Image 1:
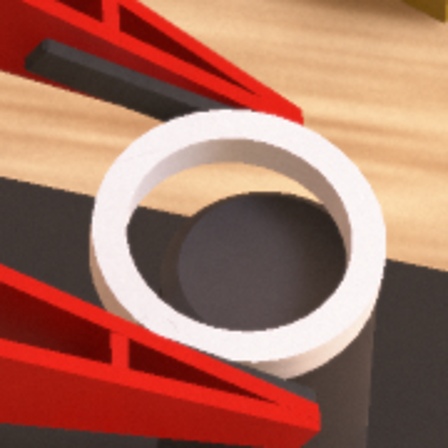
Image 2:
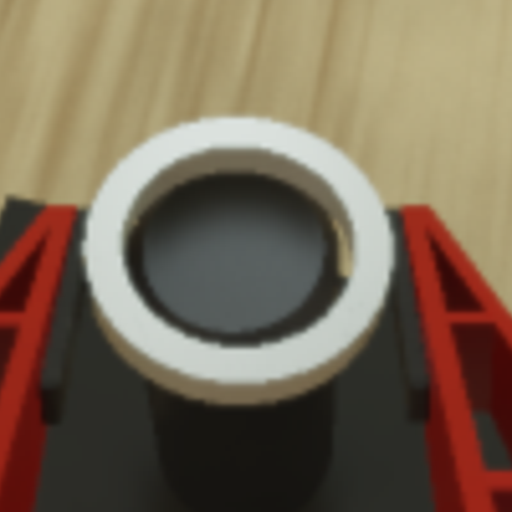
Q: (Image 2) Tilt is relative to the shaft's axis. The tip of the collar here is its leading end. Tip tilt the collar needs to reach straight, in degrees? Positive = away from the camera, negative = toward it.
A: +4°
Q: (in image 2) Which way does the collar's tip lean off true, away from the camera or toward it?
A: Toward
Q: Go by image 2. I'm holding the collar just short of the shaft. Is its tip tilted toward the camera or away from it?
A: Toward the camera.
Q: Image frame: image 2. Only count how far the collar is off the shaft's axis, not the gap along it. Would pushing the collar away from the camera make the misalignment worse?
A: No
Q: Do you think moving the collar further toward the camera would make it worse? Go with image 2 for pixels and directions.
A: Yes
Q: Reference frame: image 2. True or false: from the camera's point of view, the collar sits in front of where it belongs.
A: True
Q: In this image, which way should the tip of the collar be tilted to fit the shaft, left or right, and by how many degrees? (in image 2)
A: Right, 4 degrees
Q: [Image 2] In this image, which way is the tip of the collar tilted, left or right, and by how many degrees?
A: Left, 4 degrees
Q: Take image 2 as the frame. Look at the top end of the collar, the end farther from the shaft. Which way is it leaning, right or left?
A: Right
